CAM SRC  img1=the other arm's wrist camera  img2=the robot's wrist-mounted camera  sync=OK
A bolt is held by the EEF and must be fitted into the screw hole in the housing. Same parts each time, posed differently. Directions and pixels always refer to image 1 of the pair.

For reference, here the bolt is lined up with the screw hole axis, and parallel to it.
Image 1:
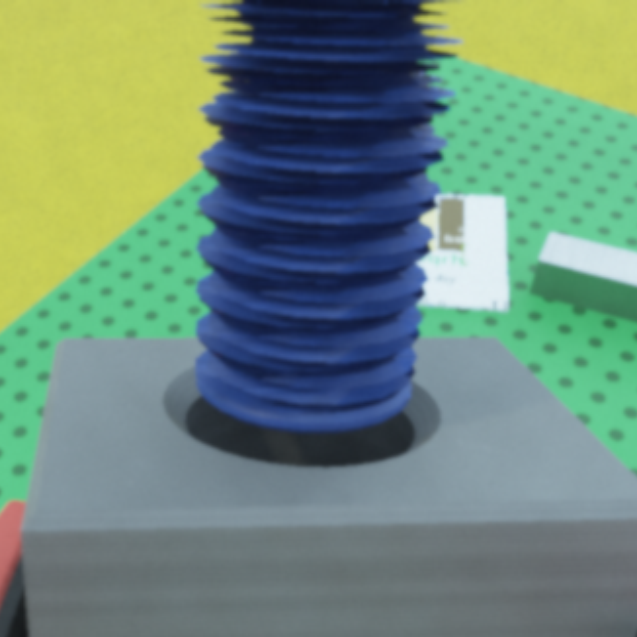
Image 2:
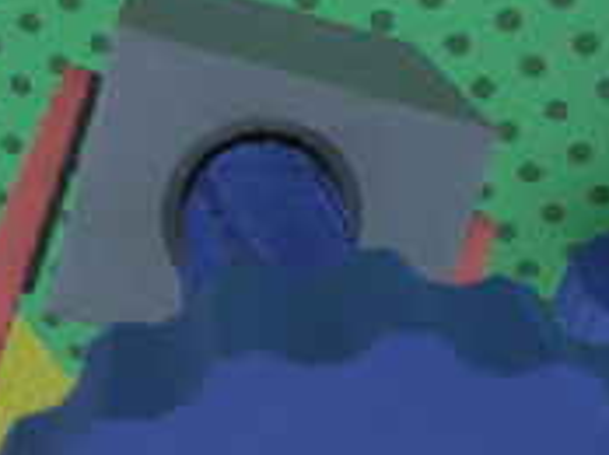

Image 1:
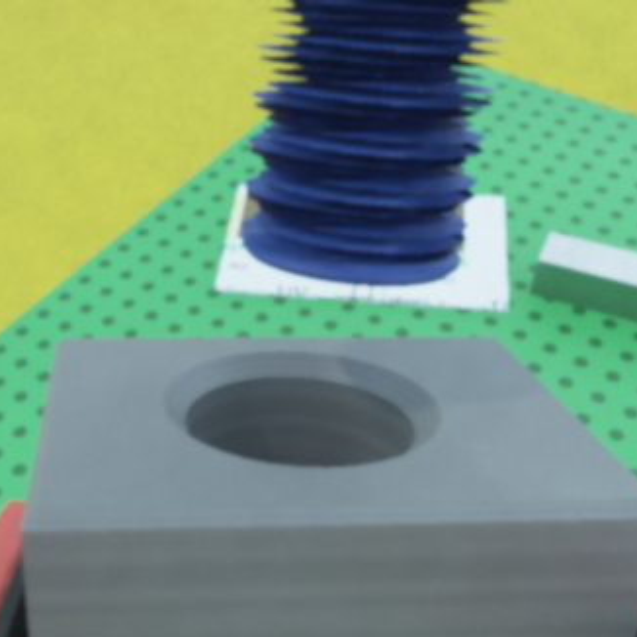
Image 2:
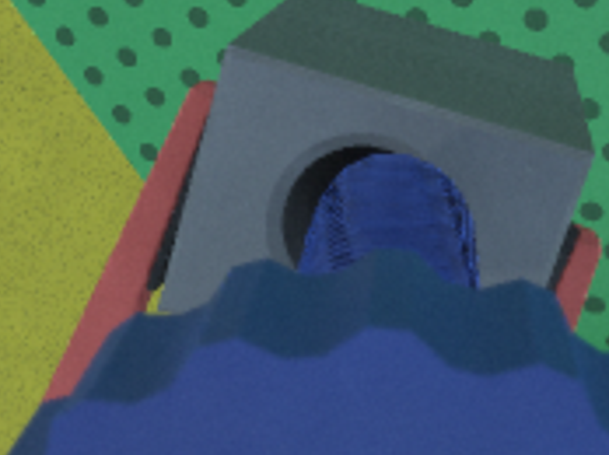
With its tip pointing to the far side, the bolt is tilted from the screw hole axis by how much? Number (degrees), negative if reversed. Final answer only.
-1
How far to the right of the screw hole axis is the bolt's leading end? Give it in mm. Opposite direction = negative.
3
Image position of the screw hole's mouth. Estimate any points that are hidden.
[300, 401]
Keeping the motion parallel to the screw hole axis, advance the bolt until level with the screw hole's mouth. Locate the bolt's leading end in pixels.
[335, 384]

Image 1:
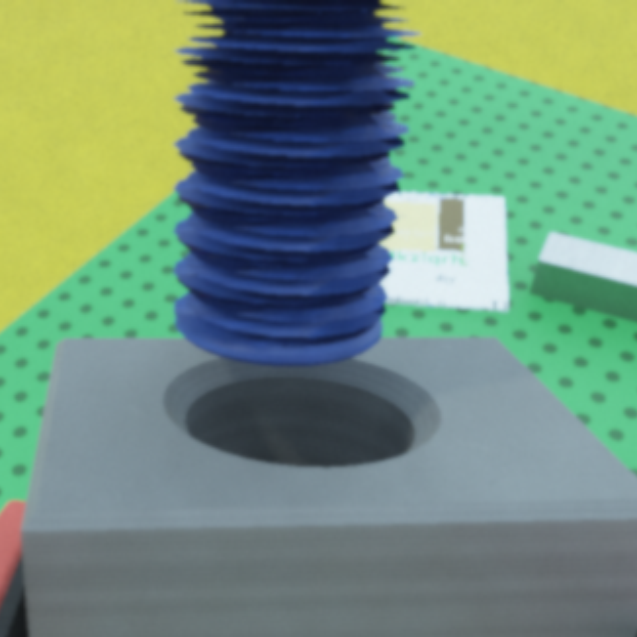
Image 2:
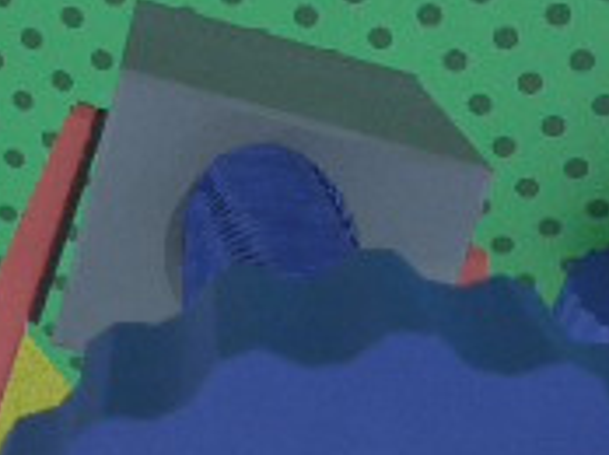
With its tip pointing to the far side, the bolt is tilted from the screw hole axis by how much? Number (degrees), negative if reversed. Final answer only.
0
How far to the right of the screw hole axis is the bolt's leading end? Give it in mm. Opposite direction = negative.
-3
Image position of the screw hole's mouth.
[300, 401]
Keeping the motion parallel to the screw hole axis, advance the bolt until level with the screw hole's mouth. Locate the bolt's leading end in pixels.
[274, 379]

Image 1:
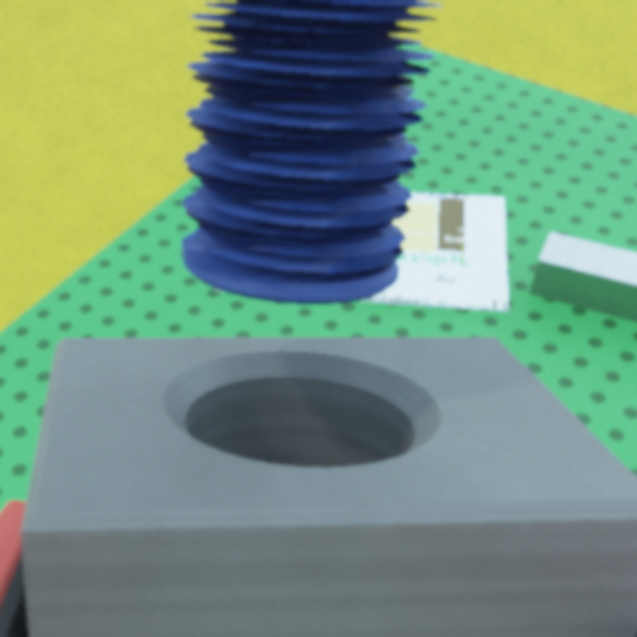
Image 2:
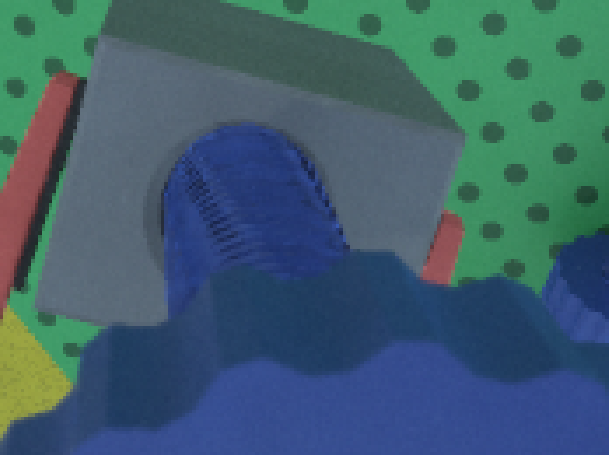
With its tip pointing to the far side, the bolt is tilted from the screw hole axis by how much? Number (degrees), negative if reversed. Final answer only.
1
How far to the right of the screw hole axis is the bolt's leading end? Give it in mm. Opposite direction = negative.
-2
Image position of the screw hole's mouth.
[300, 401]
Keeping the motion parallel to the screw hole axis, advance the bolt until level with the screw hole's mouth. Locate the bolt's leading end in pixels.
[281, 383]

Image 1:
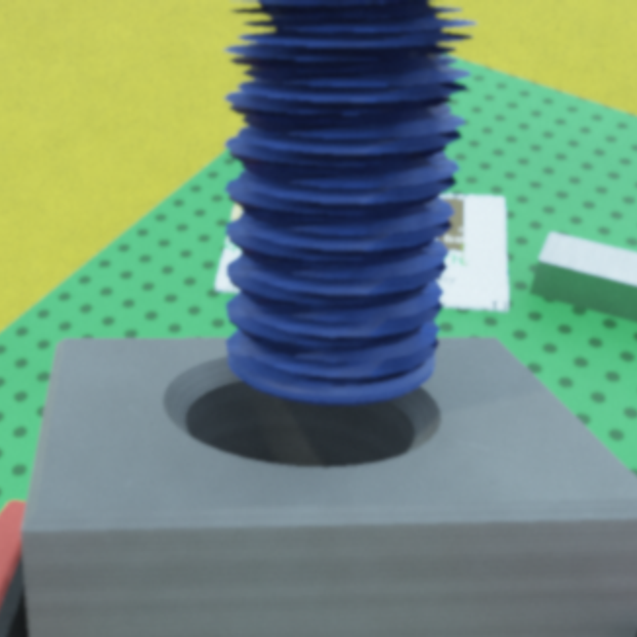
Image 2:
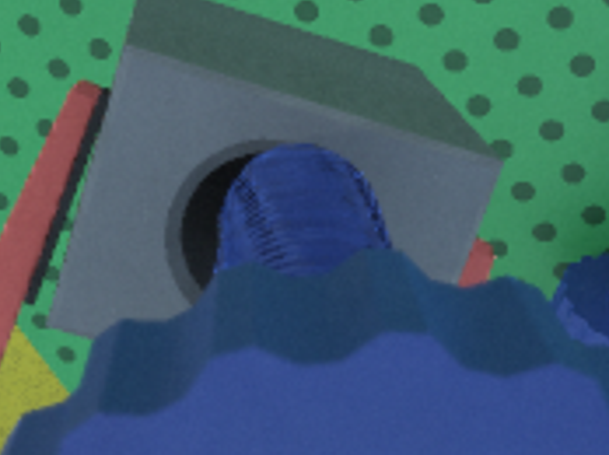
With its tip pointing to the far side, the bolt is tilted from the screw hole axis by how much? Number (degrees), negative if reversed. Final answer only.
1
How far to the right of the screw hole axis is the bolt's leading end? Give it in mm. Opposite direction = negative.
2
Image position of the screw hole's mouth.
[300, 401]
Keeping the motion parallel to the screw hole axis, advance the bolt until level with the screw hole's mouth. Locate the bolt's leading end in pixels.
[327, 384]
